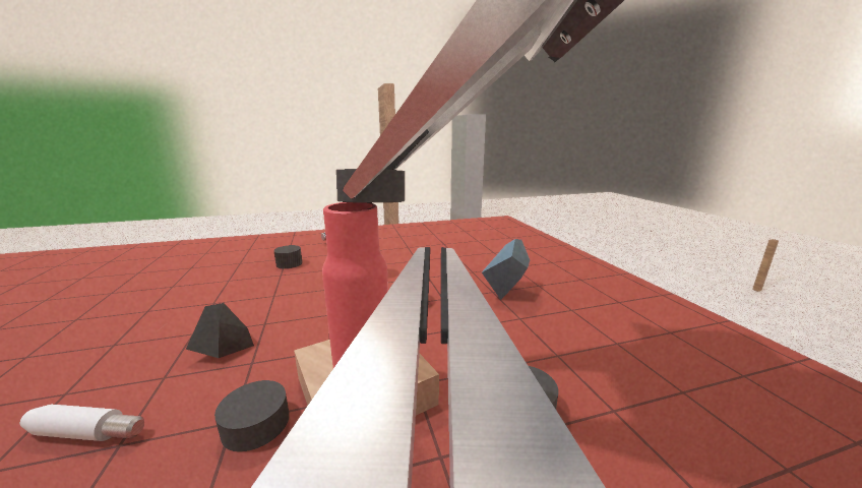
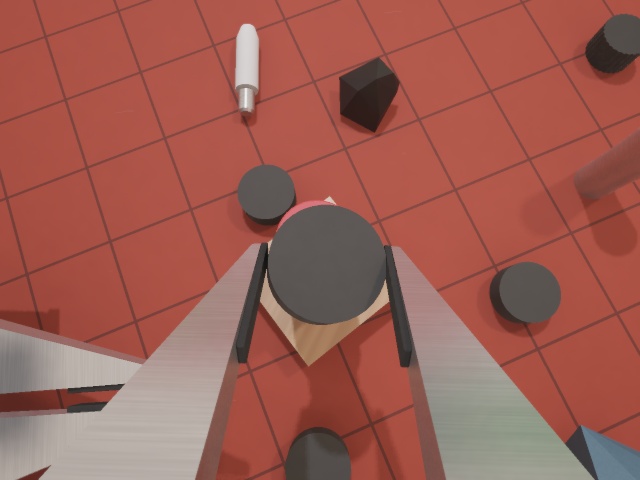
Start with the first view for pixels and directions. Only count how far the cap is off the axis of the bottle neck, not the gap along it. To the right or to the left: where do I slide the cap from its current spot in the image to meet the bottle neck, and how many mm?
To the left, 9 mm
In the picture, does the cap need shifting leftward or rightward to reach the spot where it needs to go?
It needs shifting leftward.
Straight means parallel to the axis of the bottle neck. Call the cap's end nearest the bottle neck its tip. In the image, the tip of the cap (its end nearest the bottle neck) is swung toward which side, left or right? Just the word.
left
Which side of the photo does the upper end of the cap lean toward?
The right.
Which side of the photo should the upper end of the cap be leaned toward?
The left.
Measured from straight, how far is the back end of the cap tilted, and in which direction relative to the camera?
8°, away from the camera
